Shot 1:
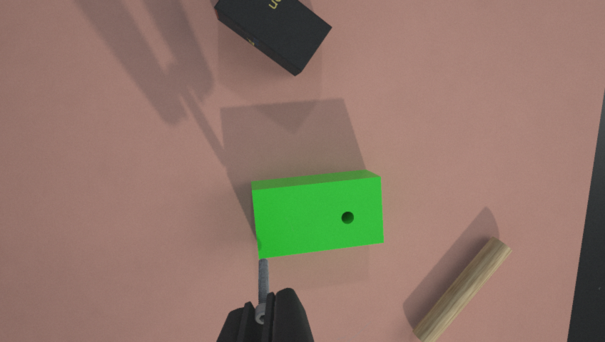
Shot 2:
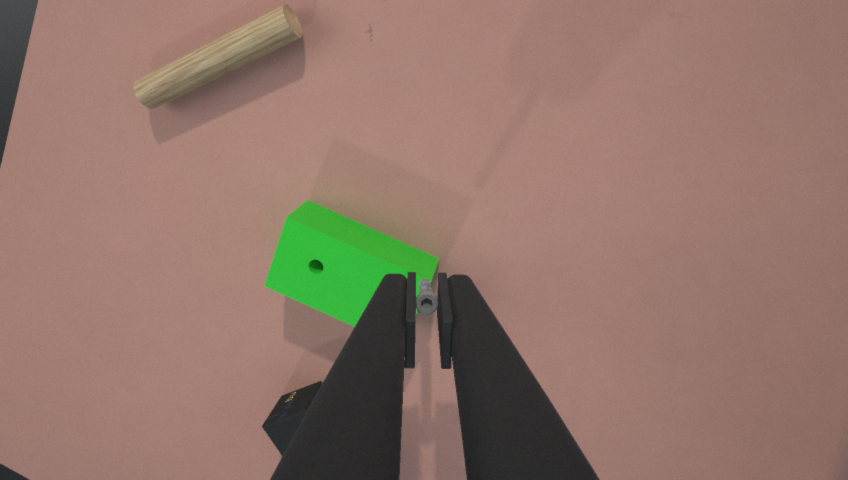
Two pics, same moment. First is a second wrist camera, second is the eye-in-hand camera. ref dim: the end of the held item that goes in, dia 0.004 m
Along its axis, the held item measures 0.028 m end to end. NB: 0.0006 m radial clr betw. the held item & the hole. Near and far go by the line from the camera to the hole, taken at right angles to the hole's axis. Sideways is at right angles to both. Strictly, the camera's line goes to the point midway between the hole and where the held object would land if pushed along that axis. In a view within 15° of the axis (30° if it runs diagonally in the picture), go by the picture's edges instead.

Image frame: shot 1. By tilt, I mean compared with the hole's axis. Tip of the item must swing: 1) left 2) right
1

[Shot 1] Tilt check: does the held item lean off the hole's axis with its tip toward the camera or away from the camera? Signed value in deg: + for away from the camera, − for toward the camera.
-15
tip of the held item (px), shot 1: (263, 261)
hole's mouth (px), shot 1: (347, 217)
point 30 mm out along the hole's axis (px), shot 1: (371, 242)
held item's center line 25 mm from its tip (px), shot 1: (264, 310)
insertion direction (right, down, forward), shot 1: [-0.14, -0.14, 0.98]
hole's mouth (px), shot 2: (316, 266)
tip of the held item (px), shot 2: (424, 284)
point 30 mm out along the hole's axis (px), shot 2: (280, 308)
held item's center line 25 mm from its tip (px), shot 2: (426, 301)
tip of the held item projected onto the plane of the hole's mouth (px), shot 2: (426, 279)
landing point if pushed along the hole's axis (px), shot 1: (263, 258)

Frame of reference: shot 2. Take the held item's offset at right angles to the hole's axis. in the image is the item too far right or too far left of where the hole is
too far right
